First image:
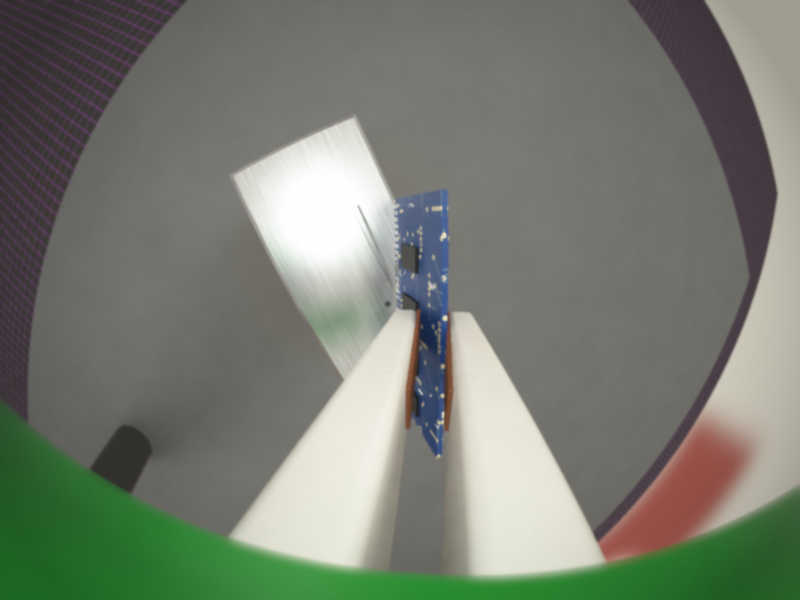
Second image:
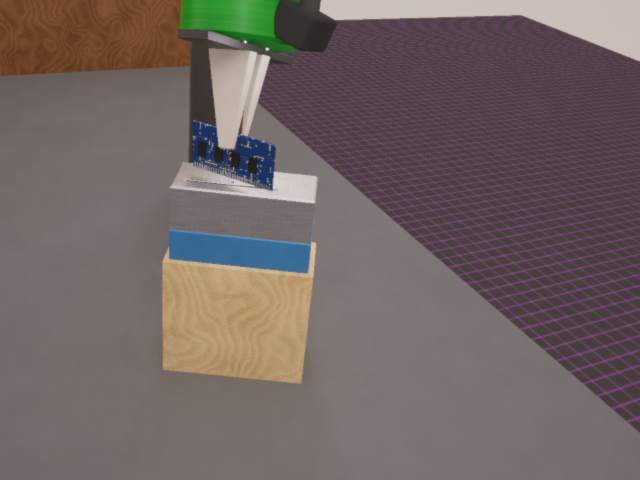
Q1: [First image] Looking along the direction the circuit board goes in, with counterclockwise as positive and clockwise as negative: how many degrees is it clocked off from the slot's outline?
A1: -23°
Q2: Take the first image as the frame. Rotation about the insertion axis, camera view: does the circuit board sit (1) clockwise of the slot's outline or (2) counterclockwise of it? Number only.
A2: 1
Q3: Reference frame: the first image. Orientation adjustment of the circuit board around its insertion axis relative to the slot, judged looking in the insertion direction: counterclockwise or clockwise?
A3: counterclockwise
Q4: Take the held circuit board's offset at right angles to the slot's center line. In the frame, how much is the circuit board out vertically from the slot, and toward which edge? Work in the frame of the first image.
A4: 0.7 mm, toward the bottom edge
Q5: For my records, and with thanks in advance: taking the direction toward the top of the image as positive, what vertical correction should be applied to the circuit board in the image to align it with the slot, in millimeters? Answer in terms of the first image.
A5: +0.7 mm
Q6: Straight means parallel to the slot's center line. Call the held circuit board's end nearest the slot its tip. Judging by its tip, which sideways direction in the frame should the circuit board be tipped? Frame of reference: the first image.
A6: Right
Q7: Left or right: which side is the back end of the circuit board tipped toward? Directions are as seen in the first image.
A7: Right
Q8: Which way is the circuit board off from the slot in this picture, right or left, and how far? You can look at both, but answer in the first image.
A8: Left, 1.2 mm
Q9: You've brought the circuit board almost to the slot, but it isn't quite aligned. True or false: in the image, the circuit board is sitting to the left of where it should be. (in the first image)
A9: True
